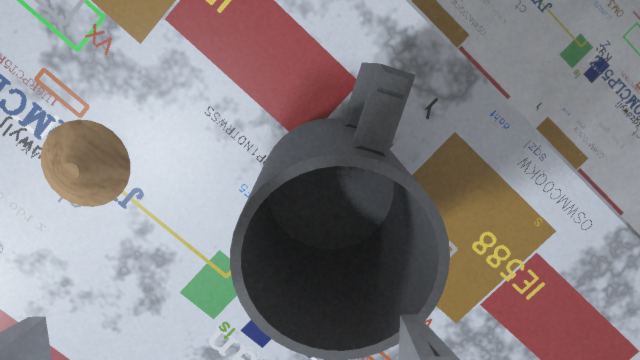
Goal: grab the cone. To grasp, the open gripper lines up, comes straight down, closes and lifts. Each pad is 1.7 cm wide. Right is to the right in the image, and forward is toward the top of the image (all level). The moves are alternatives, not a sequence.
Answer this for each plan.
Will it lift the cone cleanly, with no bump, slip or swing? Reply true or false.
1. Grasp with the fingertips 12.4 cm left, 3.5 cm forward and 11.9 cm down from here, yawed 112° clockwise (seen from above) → false
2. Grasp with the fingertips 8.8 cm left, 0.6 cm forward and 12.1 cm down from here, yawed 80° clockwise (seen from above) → false
